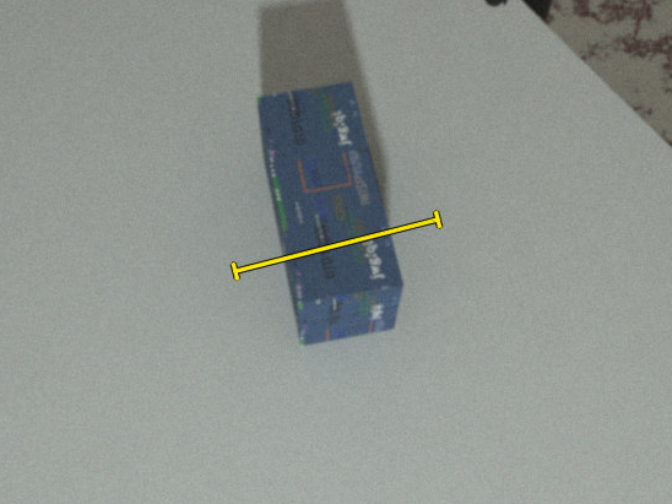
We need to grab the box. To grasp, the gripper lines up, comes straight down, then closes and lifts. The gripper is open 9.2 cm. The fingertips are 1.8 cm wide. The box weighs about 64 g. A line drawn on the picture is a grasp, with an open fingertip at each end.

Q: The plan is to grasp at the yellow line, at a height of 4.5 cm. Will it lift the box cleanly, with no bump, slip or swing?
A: Yes.
